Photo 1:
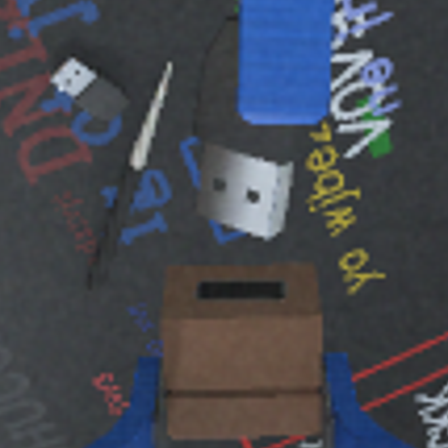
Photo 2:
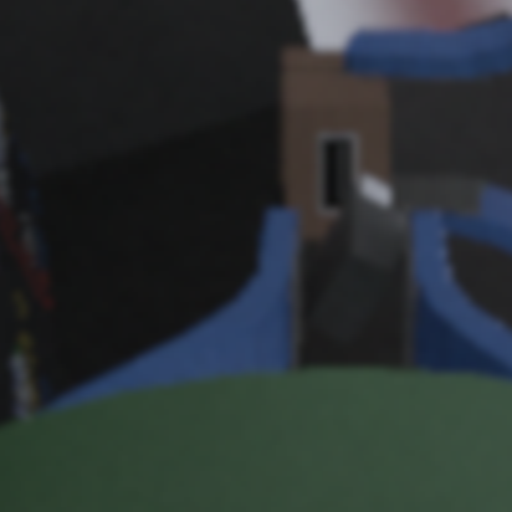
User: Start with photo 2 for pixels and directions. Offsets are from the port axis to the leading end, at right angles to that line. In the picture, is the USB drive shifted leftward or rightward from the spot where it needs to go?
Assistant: It's shifted rightward.
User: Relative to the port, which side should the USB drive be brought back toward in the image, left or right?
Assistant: Left
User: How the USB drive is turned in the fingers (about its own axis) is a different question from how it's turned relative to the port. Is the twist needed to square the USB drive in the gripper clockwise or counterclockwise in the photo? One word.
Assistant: counterclockwise
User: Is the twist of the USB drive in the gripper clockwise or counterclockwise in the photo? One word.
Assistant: clockwise
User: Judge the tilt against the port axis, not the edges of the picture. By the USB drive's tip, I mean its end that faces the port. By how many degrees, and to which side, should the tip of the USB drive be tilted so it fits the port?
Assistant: 3° to the left
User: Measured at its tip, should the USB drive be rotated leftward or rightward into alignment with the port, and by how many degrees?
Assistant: Leftward, 3°
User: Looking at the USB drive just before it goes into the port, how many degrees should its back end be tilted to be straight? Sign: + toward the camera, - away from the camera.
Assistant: -9°
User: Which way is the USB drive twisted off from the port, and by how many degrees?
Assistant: Clockwise, 30°
